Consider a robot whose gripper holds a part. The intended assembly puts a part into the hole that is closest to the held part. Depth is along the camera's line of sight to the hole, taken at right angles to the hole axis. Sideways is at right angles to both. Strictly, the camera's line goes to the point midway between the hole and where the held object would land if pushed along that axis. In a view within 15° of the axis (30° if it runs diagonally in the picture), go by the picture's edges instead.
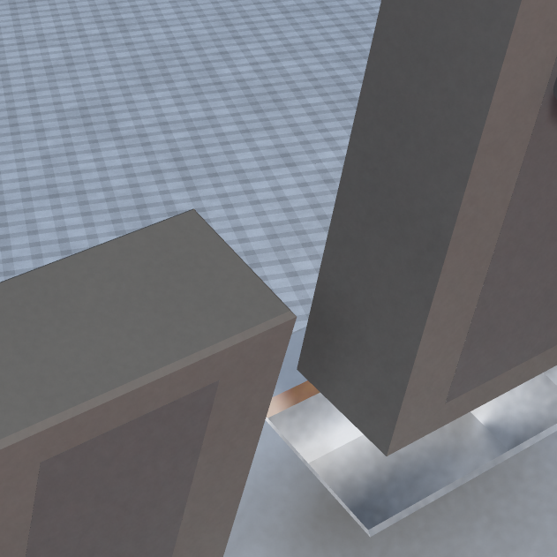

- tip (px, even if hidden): [446, 361]
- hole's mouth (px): [432, 406]
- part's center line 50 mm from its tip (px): [553, 20]
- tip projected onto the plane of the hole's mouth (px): [423, 416]
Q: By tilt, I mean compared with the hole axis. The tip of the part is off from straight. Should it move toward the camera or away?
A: away
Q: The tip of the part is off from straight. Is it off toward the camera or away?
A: toward
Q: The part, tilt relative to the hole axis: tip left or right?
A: right
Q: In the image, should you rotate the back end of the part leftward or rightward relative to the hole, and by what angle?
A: Rightward, 4°
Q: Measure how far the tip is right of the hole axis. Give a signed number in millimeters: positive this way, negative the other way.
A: -0.6
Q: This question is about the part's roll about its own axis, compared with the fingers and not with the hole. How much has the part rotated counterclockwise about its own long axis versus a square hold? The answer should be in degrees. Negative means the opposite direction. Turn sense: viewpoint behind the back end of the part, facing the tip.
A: 0
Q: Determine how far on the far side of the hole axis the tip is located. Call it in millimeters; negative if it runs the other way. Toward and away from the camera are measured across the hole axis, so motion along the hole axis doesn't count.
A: -2.3
